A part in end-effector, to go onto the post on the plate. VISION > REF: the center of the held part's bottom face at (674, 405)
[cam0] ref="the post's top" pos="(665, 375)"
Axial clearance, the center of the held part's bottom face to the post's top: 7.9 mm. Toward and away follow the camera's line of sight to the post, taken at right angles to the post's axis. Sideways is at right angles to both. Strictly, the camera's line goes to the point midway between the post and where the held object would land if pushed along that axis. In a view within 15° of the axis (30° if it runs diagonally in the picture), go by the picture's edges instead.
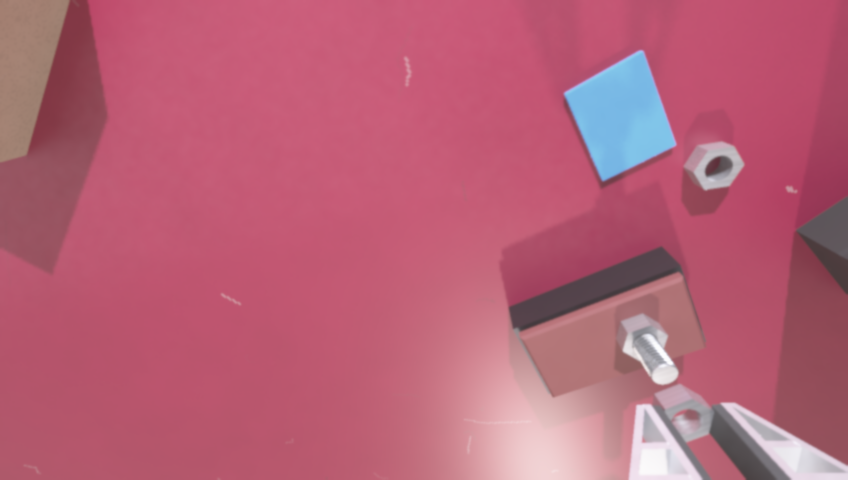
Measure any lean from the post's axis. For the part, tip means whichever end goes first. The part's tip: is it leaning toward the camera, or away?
away
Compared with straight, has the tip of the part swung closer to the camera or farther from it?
farther
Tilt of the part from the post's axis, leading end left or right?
left
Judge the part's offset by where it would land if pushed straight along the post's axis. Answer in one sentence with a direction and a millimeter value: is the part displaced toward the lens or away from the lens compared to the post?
It is displaced 3.2 mm away from the lens.
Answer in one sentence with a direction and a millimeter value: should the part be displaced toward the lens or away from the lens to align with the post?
It should be displaced 3.2 mm toward the lens.
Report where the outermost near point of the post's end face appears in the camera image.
(659, 366)
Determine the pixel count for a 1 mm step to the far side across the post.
2.5
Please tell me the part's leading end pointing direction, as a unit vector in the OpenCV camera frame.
[0.06, -0.30, 0.95]
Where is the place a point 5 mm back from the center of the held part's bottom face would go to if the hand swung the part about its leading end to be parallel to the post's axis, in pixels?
(682, 419)
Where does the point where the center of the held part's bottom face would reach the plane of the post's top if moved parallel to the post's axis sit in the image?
(662, 384)
